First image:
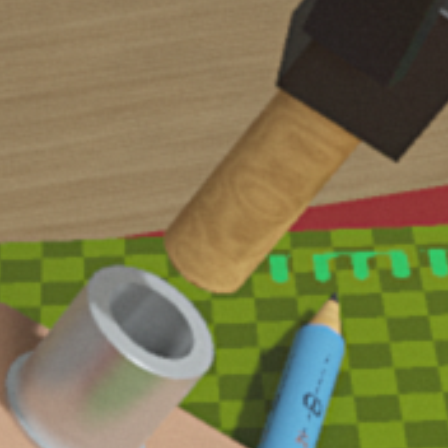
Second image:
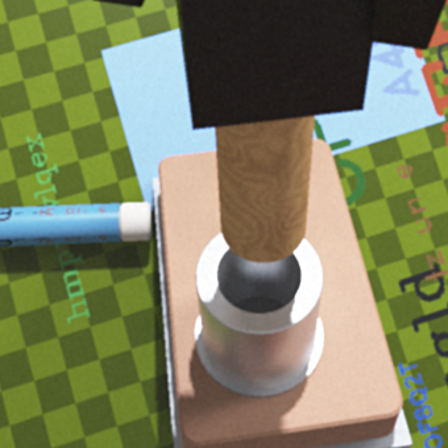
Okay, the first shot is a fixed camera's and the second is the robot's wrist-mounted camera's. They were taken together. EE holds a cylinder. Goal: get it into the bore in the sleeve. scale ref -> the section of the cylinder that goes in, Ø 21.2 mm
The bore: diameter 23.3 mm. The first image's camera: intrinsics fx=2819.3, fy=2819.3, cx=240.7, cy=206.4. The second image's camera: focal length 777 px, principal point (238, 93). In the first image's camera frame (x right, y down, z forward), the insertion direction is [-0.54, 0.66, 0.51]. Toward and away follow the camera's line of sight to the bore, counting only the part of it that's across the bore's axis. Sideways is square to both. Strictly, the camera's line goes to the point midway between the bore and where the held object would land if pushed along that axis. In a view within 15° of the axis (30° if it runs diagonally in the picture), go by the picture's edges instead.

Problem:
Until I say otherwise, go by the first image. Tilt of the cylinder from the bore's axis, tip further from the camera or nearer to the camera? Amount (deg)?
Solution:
0 degrees
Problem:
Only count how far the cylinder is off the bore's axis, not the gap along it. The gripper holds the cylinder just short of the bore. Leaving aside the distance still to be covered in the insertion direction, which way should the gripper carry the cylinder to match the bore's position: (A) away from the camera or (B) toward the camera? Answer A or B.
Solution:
A
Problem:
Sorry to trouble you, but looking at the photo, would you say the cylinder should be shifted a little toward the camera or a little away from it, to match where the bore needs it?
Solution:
away
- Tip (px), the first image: (198, 263)
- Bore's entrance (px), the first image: (151, 320)
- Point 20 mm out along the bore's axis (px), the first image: (198, 264)
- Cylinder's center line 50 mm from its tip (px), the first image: (322, 113)
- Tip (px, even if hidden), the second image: (263, 230)
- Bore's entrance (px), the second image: (259, 273)
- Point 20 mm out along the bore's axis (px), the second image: (259, 231)
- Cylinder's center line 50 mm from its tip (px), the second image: (264, 90)
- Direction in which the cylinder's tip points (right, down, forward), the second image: [0.02, 0.69, 0.72]
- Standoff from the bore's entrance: 0.0209 m
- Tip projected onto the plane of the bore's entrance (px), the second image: (262, 274)
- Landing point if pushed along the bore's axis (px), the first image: (150, 322)
